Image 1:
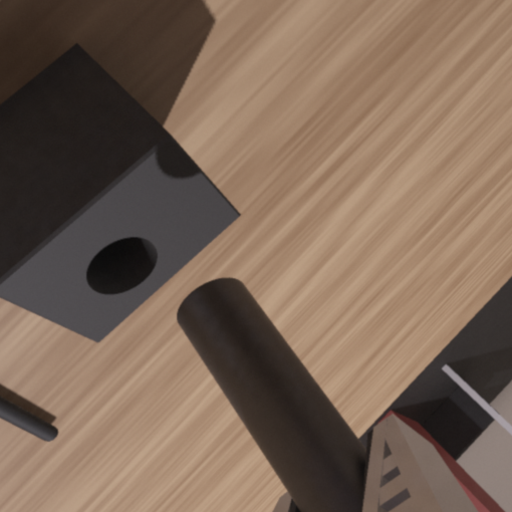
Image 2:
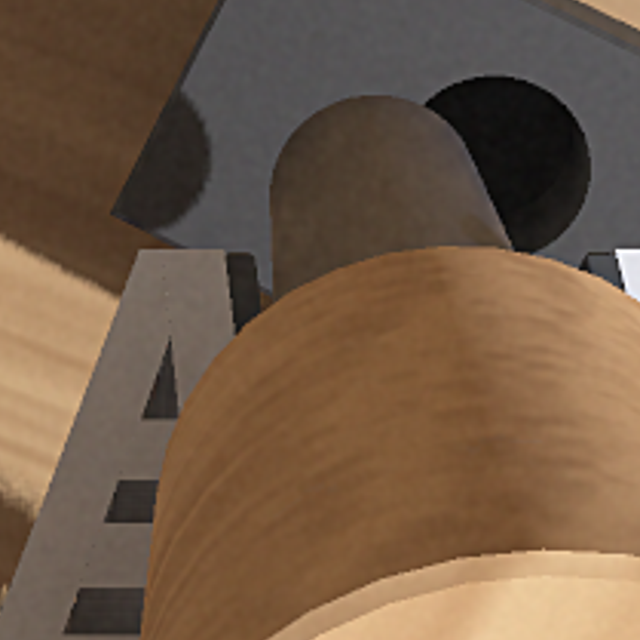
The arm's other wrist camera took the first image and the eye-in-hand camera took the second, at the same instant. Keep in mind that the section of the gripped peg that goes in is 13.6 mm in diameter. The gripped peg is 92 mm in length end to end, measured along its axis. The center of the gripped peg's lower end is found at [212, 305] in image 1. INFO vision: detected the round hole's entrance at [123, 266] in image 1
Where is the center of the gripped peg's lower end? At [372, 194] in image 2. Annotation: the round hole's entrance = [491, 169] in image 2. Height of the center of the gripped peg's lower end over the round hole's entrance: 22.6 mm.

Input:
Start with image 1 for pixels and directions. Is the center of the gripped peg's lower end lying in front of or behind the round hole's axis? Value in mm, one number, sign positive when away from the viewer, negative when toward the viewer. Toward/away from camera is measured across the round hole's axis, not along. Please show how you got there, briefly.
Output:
Tip at [212, 305], round hole at [123, 266]
Gap along the axis ≈ 22.6 mm
Pushed straight in, it lands at [147, 233]
Its miss has a component of 13.0 px toward the viewer
Scale that way ≈ 3.61 px/mm
Offset = 13.0 / 3.61 = 3.6 mm
Final answer: -3.6

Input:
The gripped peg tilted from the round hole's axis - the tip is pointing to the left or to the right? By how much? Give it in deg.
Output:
6° right

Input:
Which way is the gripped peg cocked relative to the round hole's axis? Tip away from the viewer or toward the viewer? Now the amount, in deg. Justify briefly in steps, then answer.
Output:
Tip at [212, 305]
30 mm back along its center line: [299, 429]
If it were straight, that would be at [314, 418]
The difference has a component of 0.9 px toward the viewer
At about 2.17 px/mm, that's 0.9 / 2.17 = 0.4 mm
Its tail end leans asin(0.4 / 30) = 1° that way, so its tip points away from the viewer
Final answer: 1° away

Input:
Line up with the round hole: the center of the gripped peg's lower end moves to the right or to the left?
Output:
Left
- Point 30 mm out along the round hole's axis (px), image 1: [208, 366]
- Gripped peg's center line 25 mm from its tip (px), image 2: [396, 295]
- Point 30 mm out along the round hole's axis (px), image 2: [505, 239]
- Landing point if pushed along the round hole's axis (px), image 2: [379, 148]
